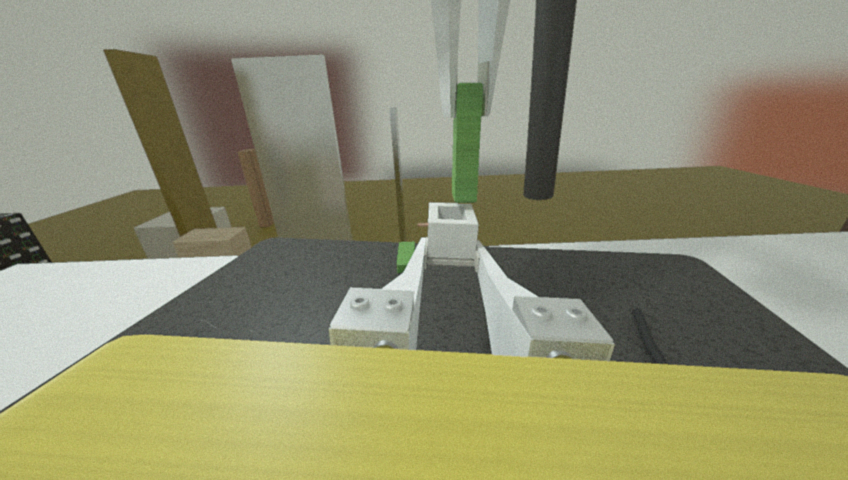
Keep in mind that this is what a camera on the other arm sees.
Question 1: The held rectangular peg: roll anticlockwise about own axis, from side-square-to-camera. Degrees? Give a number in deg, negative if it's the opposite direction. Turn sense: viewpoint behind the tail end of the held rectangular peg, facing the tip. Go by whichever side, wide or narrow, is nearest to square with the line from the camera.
7.2
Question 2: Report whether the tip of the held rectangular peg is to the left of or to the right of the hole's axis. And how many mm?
5.5 mm right
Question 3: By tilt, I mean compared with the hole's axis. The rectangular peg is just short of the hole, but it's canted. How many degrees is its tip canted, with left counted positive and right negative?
-2.6°
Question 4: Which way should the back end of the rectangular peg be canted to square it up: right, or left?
It should be canted right.
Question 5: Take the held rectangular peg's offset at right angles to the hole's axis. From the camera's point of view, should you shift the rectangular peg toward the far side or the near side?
The near side
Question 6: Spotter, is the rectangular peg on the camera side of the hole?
No
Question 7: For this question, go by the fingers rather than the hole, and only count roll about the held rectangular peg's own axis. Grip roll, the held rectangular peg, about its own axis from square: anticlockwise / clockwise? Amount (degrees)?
26.0° clockwise
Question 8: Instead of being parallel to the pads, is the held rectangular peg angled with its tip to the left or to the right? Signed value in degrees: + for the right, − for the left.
0.0
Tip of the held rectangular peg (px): (463,198)
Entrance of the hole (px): (451,212)
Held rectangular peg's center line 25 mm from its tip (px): (465,150)
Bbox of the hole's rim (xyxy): [438, 205, 467, 219]
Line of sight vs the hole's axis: 71.1°
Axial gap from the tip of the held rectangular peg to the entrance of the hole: 4.1 mm
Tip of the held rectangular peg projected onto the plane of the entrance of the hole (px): (462,205)
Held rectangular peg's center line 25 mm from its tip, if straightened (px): (467,150)
